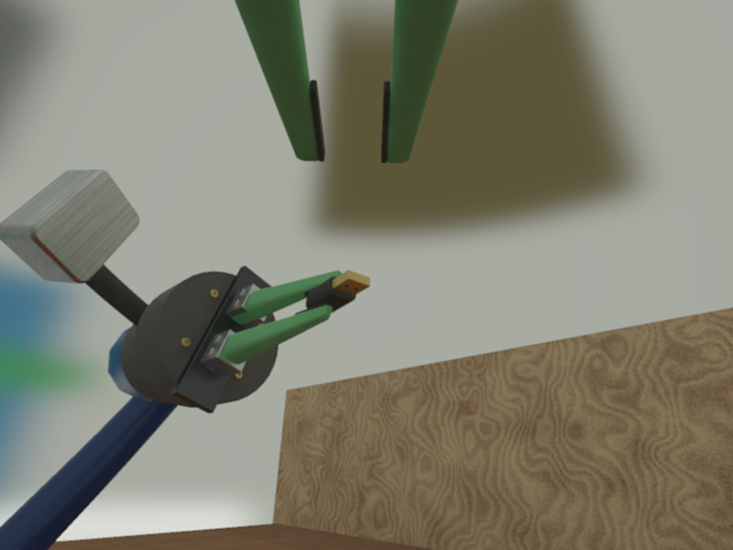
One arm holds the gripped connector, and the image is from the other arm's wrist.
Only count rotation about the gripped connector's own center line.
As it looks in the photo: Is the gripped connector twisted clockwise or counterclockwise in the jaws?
counterclockwise
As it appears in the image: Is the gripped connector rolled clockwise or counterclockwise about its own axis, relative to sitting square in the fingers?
counterclockwise
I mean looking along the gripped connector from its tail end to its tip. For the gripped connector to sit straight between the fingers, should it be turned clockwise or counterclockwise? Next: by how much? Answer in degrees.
17° counterclockwise
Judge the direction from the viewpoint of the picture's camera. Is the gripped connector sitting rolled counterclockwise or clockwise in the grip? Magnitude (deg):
17° counterclockwise
